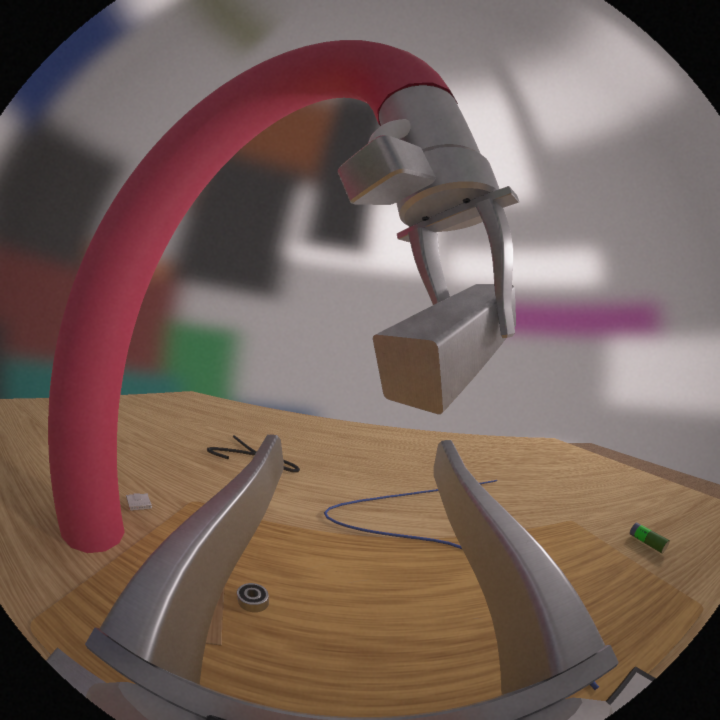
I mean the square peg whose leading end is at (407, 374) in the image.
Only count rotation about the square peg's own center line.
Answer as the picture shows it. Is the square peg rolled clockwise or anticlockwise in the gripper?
Clockwise

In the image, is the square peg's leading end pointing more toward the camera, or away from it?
Toward

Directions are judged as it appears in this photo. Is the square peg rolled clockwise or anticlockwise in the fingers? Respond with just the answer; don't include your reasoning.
Clockwise

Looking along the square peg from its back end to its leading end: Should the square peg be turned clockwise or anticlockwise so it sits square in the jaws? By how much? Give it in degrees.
Clockwise, 12 deg

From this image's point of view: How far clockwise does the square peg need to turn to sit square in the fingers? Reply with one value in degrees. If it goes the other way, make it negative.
-12
